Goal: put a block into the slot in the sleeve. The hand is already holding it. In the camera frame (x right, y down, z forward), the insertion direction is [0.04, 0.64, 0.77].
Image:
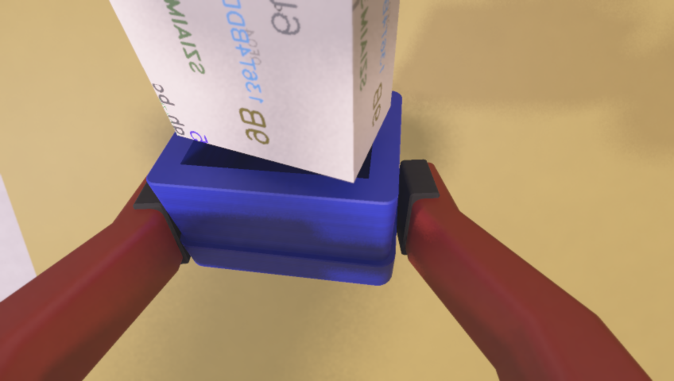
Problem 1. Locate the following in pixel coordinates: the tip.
(286, 121)

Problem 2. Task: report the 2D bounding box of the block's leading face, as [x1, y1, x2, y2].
[177, 75, 390, 183]

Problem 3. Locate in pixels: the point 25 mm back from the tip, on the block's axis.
(266, 14)

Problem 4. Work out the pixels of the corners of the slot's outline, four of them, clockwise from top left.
(219, 95), (377, 103), (368, 178), (179, 164)

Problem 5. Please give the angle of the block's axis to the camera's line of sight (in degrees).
51.5°

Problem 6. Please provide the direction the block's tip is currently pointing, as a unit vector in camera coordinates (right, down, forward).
[0.04, 0.64, 0.77]

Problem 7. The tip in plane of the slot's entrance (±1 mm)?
no

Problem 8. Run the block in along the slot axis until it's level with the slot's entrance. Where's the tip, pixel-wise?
(289, 137)

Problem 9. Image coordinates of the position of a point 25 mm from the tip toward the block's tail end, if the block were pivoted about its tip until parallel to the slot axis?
(266, 14)

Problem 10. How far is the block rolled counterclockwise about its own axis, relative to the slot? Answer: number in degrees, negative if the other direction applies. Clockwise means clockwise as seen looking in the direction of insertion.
-13.8

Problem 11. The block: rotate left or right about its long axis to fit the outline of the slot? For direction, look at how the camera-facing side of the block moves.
right

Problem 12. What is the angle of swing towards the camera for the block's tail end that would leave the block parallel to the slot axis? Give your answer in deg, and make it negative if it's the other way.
0.0

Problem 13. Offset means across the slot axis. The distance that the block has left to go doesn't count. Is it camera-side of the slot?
Yes.

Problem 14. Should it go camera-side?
No.

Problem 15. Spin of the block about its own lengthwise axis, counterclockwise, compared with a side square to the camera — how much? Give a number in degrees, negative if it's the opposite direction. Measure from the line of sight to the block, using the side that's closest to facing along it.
-33.7
